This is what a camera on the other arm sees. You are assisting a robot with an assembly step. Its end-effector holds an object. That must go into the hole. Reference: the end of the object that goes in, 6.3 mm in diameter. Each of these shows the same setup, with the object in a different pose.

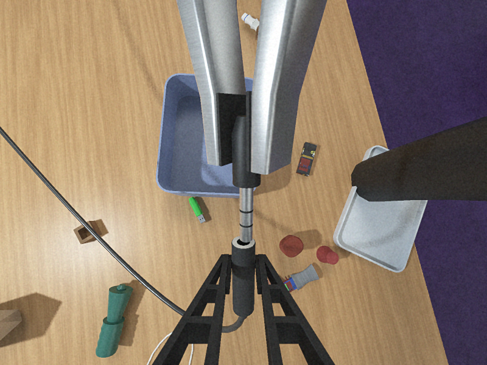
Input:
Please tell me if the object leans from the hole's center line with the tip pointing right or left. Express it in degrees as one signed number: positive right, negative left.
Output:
0
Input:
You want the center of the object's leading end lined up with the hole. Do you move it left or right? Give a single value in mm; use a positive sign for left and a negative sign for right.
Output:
+1.3
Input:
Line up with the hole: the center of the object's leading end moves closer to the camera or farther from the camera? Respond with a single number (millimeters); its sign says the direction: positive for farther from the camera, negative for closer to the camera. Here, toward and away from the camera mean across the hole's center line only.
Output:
+1.0
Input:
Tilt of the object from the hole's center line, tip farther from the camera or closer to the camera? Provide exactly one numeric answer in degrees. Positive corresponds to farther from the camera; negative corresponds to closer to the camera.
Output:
+3
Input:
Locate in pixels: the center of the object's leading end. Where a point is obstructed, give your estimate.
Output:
(246, 239)

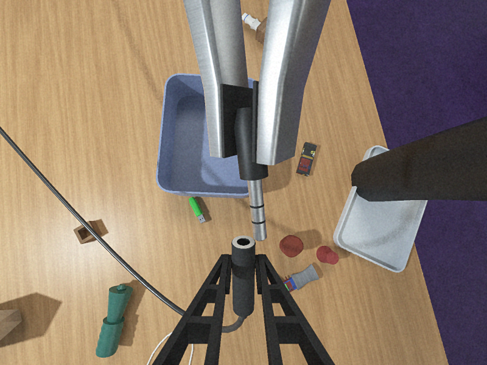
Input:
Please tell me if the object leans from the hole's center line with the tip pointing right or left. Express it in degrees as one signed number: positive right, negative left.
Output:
+6
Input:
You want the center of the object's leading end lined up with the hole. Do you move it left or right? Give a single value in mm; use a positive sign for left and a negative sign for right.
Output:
+8.1
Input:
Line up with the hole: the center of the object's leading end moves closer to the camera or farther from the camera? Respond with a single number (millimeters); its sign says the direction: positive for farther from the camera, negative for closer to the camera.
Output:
+4.8
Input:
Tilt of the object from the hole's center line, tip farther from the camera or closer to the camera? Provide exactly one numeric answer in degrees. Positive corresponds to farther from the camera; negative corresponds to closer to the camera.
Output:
-3
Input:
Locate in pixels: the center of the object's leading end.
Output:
(260, 238)

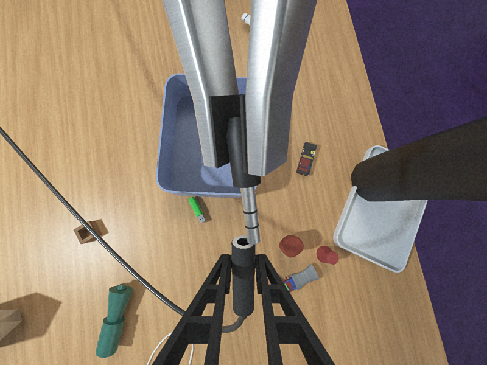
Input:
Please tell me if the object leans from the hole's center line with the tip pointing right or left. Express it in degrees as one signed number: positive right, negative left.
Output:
+7
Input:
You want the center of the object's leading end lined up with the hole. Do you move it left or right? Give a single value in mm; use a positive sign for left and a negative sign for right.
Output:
+5.2
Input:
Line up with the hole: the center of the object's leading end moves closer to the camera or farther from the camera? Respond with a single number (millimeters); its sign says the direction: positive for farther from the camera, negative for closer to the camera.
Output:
+2.8
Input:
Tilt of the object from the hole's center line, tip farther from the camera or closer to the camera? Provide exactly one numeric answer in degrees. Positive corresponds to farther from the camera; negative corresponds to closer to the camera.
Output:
-1
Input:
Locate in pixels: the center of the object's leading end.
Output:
(254, 242)

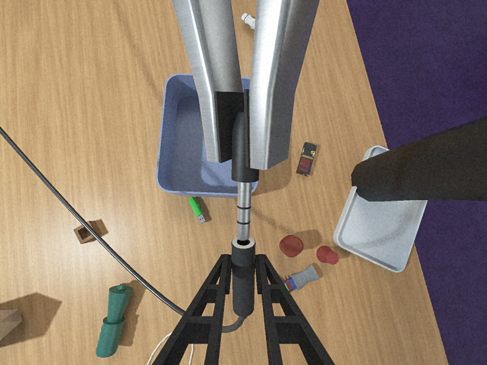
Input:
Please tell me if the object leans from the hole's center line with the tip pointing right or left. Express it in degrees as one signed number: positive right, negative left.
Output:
-2
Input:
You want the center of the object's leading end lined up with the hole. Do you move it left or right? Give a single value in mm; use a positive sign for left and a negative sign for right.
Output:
-0.3
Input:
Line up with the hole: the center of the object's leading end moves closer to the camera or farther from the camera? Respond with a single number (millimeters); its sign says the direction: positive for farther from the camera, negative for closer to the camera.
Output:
+1.7
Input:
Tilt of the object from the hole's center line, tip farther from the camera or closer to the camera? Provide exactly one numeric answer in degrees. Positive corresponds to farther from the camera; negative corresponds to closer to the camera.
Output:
-2
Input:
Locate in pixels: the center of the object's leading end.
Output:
(242, 238)

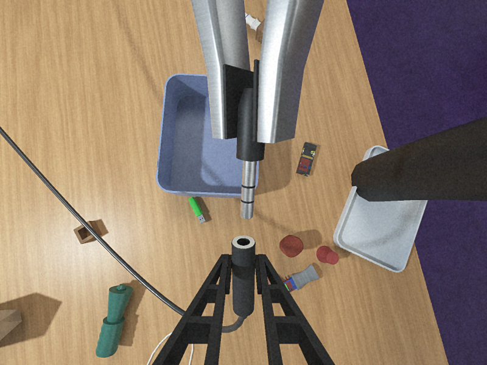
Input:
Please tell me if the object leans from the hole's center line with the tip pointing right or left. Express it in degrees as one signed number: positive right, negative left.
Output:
-3
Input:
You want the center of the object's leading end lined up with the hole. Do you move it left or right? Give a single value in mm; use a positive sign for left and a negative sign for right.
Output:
+1.5
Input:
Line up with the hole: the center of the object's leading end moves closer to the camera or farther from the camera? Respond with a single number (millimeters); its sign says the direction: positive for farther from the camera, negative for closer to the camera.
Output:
-2.9
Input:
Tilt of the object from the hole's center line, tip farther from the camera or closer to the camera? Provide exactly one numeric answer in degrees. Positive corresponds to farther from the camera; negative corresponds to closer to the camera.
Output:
+2
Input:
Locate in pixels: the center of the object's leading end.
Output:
(246, 217)

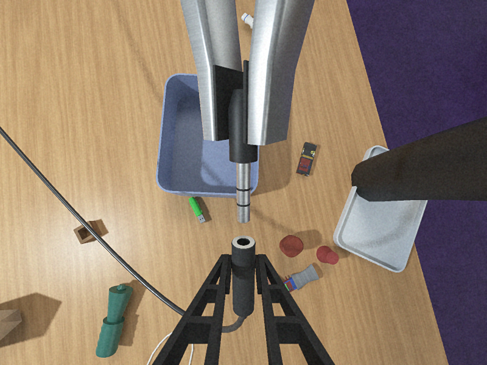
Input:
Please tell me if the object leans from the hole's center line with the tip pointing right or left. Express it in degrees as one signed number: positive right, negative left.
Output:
0
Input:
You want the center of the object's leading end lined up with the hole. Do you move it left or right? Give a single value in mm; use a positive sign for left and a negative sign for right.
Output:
0.0
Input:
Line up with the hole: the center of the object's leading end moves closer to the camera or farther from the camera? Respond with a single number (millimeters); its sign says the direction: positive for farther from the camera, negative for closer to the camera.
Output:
0.0
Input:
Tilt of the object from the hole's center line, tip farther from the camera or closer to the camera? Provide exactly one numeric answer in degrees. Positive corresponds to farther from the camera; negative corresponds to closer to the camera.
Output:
0
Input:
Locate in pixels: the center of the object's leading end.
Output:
(243, 221)

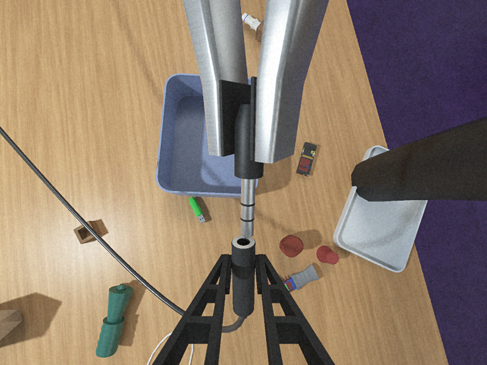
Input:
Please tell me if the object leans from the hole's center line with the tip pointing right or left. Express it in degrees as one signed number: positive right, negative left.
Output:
-1
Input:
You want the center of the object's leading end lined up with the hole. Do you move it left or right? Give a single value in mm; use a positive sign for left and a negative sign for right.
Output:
+1.6
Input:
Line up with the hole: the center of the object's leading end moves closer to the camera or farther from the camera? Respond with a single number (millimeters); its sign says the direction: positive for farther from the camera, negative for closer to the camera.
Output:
+3.7
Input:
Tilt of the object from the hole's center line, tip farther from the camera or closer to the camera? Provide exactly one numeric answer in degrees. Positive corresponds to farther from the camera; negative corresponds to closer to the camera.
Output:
+1
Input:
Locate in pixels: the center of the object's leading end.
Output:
(246, 235)

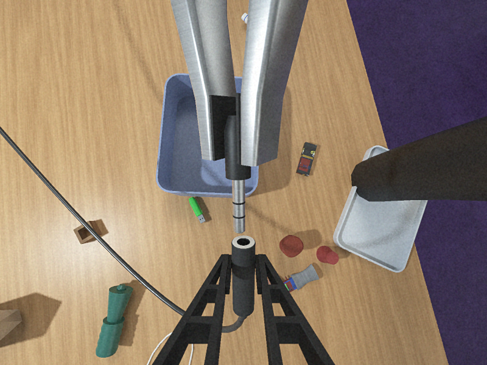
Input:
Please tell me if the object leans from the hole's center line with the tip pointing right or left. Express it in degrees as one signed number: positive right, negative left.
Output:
+1
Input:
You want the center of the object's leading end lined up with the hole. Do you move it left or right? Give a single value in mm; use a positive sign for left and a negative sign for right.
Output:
-2.0
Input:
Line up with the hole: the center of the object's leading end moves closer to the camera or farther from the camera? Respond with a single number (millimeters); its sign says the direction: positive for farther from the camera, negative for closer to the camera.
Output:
-6.8
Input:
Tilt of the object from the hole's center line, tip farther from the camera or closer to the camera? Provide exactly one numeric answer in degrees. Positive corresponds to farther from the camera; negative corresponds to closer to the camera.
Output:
0
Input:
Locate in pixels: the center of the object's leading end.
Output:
(239, 231)
